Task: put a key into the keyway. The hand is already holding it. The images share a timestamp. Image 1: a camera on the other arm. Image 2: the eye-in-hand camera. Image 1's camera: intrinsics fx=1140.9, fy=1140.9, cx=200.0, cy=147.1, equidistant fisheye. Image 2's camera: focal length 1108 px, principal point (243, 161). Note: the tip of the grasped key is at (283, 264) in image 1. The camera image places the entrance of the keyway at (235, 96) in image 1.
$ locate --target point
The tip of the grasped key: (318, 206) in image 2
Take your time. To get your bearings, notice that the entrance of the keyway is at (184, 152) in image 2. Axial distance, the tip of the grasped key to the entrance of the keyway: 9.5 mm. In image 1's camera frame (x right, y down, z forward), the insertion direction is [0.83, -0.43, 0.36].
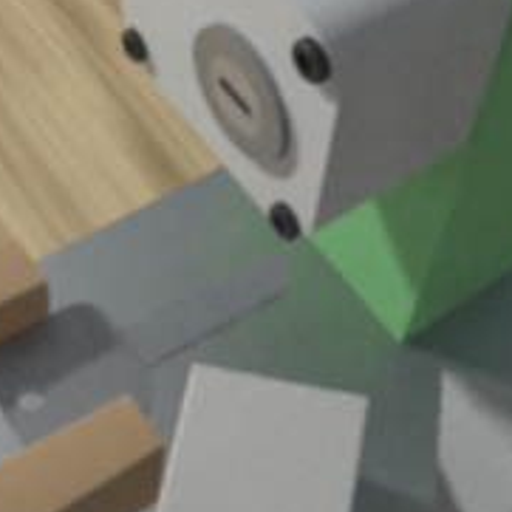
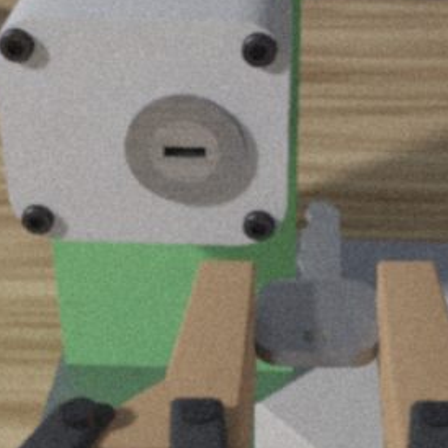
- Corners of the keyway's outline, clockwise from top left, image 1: (220, 74), (251, 109), (250, 118), (219, 84)
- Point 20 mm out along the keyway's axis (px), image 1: (125, 152)
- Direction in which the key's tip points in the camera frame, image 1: [0.83, -0.40, 0.39]
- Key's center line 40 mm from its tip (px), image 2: (316, 337)
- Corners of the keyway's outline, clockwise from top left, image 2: (163, 146), (205, 147), (206, 157), (163, 156)
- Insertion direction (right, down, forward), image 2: [0.06, -0.51, 0.86]
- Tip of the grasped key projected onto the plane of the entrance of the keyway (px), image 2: (318, 179)
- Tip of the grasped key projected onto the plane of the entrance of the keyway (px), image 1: (334, 234)
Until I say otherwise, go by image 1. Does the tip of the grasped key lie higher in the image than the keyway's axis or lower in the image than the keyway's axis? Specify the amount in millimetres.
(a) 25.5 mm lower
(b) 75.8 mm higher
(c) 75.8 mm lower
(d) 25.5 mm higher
a
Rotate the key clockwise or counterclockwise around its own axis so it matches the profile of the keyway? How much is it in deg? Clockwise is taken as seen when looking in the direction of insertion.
Clockwise, 2°
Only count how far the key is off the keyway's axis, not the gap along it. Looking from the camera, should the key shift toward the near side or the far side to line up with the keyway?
Far side
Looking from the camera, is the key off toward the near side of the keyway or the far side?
Near side
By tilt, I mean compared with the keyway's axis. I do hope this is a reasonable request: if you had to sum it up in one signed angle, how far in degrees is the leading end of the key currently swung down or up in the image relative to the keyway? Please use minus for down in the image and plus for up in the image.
-2°
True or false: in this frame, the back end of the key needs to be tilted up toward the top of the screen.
False
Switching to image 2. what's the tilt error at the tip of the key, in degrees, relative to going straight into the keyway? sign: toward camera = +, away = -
-2°
